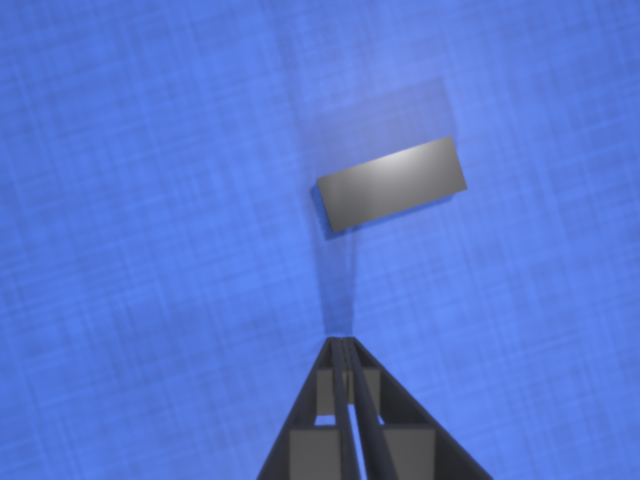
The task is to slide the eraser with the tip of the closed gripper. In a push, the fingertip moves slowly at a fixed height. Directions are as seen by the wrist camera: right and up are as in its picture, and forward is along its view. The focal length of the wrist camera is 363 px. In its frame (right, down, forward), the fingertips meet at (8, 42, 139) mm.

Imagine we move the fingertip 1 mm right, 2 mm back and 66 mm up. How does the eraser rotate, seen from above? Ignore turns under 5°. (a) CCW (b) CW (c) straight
b
